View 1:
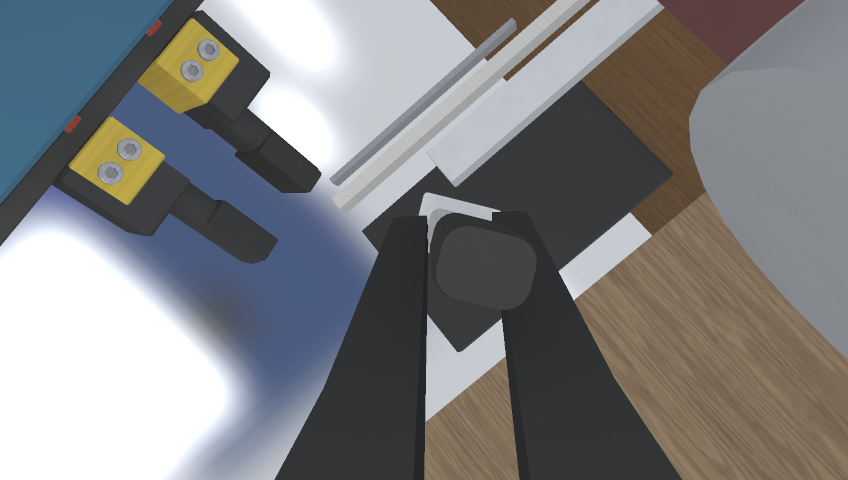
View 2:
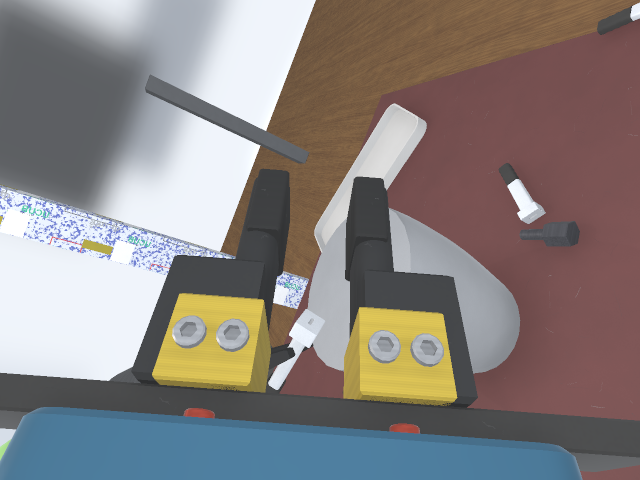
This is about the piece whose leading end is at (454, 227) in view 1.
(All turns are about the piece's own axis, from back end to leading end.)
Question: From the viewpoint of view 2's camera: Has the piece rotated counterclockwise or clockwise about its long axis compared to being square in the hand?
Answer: counterclockwise
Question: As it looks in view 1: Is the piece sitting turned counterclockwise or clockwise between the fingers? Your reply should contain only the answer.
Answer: clockwise
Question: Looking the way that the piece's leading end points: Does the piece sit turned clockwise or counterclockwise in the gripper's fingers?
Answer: clockwise
